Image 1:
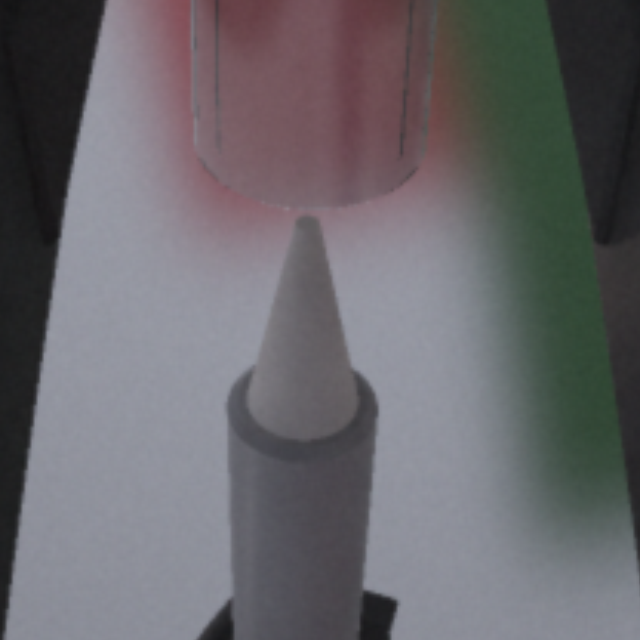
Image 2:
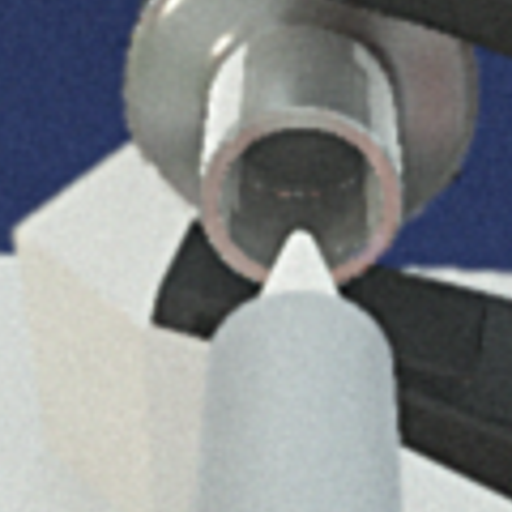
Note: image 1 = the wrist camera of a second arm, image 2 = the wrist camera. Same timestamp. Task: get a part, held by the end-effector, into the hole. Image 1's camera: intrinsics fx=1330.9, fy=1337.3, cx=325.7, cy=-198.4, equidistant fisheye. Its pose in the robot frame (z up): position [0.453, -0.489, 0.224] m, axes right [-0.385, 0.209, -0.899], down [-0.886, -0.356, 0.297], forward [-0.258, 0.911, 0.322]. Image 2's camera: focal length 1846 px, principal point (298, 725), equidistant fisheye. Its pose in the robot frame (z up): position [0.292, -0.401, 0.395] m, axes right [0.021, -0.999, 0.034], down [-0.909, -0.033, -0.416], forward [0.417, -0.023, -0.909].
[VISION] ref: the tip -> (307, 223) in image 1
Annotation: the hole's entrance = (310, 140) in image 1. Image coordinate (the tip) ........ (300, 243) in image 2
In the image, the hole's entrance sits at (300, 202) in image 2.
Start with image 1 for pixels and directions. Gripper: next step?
It's lined up and straight, so slide it straight in.
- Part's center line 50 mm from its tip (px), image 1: (297, 568)
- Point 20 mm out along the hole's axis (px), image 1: (304, 319)
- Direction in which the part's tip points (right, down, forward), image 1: [0.03, -0.93, -0.37]
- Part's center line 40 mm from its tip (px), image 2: (298, 494)
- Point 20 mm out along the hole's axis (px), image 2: (299, 302)
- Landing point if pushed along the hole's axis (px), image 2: (300, 202)
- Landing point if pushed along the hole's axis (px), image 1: (310, 140)

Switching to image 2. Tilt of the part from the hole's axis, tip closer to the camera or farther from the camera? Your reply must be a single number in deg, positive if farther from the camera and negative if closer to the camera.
0
